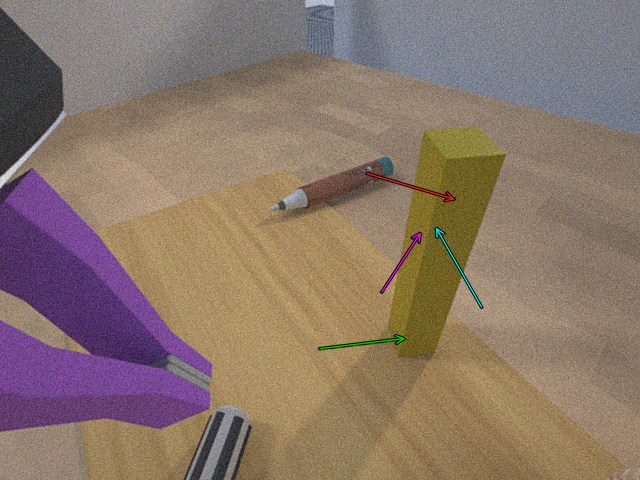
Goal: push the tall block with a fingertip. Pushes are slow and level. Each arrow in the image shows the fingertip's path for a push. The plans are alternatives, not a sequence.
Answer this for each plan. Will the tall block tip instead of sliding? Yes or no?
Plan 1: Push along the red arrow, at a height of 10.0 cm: Yes
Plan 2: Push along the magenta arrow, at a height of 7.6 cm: Yes
